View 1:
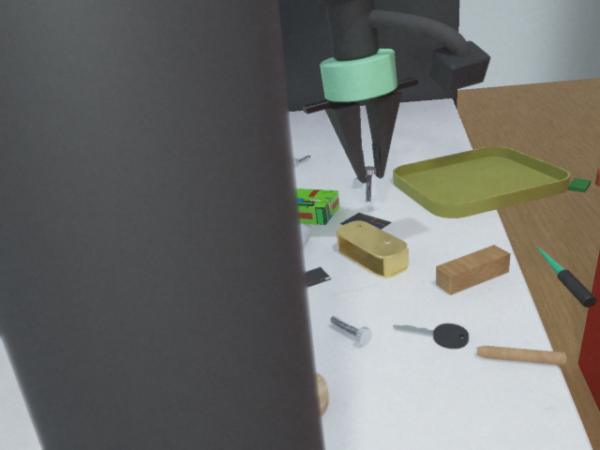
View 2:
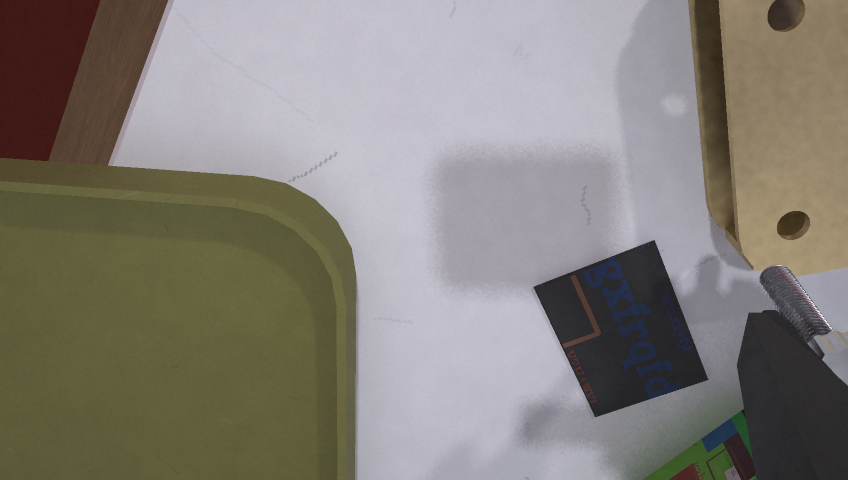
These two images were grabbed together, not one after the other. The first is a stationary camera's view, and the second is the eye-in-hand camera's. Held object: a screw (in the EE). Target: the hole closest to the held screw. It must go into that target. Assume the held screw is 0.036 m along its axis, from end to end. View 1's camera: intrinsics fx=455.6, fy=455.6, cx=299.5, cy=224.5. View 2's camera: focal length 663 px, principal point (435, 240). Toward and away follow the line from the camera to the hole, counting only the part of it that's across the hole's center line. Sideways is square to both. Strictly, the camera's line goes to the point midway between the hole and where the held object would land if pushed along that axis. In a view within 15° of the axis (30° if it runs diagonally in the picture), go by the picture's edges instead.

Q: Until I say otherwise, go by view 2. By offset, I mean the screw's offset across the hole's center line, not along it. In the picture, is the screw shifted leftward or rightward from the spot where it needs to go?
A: It's shifted leftward.
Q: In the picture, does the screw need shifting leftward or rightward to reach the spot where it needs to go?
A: It needs shifting rightward.
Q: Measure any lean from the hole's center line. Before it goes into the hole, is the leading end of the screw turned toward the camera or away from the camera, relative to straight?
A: away
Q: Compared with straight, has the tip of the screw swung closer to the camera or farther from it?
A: farther
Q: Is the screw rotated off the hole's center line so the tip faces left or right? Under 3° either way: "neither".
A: Right
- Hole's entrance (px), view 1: (357, 226)
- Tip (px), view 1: (368, 201)
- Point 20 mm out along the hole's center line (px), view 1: (356, 209)
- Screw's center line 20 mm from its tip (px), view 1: (368, 183)
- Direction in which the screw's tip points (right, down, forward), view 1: [0.03, 0.91, 0.42]
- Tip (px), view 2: (775, 277)
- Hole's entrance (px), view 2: (793, 225)
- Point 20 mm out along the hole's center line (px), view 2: (837, 265)
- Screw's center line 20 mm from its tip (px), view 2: (811, 332)
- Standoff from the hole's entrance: 0.0245 m
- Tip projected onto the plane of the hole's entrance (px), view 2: (730, 227)
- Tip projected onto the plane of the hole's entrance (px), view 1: (369, 222)
